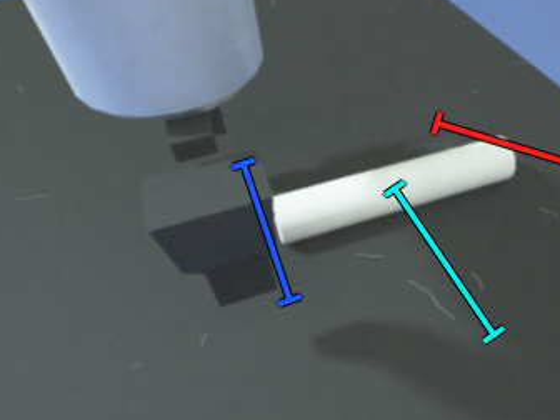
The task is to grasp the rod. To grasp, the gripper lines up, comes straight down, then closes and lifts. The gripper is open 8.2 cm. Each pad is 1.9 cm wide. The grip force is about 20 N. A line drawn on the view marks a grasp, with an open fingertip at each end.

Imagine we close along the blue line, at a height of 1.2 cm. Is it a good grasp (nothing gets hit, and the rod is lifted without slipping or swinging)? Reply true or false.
true
